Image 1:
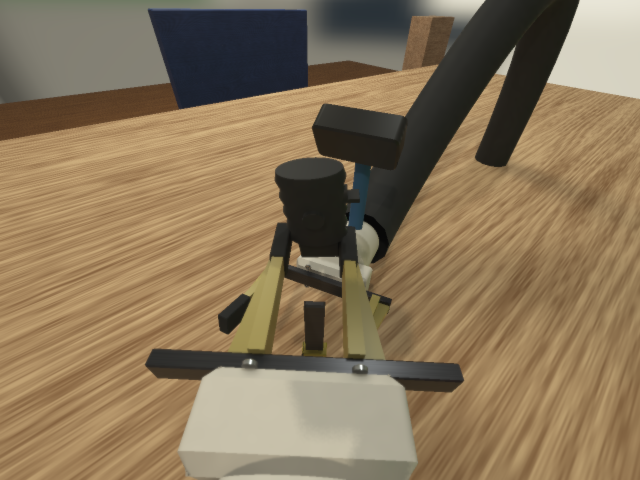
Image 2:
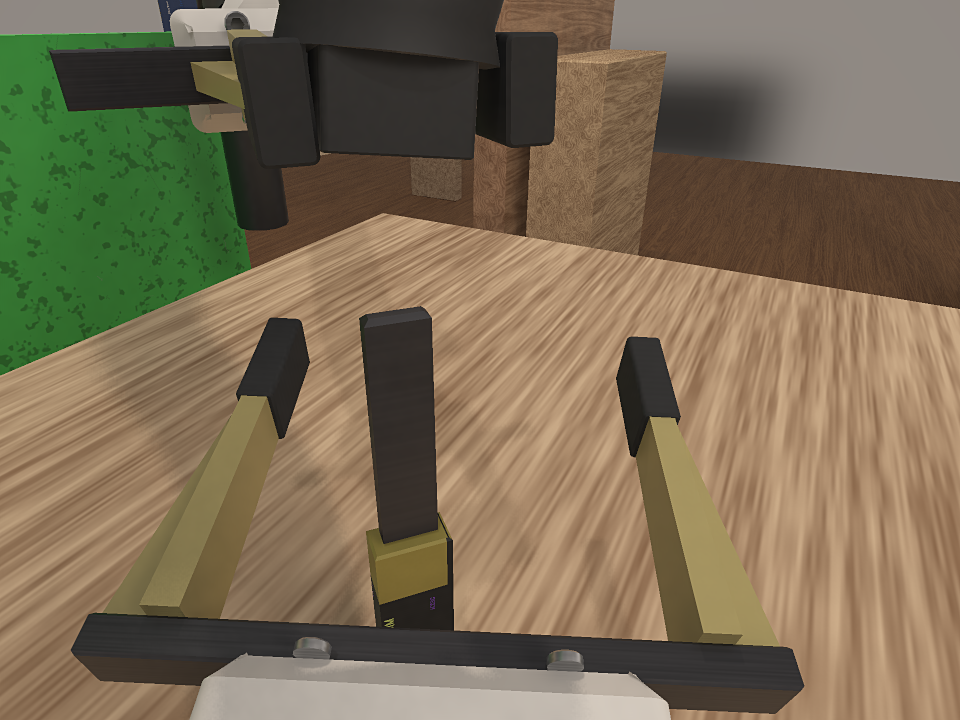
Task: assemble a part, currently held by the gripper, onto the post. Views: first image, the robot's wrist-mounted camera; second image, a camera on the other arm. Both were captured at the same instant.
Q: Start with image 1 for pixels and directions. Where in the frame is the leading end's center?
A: (320, 248)
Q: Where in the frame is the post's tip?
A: (314, 303)
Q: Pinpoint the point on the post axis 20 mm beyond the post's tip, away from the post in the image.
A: (314, 280)
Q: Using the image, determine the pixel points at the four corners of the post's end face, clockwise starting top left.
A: (305, 301), (323, 302), (323, 305), (305, 304)
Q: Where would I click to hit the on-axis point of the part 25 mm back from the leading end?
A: (315, 214)
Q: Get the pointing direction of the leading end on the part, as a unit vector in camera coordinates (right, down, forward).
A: [0.08, 0.66, 0.75]
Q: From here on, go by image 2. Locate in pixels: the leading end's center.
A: (391, 154)
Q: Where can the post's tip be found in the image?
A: (395, 312)
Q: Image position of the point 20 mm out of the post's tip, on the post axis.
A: (388, 200)
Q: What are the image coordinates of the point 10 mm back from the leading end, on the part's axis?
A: (392, 72)
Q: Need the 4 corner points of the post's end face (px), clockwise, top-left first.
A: (365, 314), (420, 306), (424, 310), (368, 319)
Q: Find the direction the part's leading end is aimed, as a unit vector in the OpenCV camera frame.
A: [-0.06, 0.93, 0.35]
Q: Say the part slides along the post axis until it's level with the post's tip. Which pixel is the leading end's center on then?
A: (402, 349)
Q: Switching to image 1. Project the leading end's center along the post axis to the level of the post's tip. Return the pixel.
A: (319, 283)
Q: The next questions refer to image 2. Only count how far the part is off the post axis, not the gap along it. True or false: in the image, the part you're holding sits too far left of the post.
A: False
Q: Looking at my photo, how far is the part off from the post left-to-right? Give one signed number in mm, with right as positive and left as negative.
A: +0.8 mm
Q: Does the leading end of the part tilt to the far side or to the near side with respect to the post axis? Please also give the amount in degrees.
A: 8.1° to the near side
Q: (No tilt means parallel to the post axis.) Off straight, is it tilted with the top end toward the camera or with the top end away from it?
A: Top away
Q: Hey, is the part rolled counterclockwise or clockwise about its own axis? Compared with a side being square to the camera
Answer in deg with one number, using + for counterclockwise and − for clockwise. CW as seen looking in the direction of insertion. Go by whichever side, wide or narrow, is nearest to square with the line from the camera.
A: 13.8
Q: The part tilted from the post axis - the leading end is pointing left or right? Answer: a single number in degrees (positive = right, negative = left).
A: -4.2
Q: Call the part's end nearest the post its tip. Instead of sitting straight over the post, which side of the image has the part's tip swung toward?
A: Left
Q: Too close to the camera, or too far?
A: Too close.
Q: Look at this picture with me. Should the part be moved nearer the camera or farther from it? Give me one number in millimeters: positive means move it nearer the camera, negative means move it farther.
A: -14.2 mm
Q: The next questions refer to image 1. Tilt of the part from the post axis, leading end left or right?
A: right
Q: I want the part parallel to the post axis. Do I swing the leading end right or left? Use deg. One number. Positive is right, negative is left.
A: -6.2
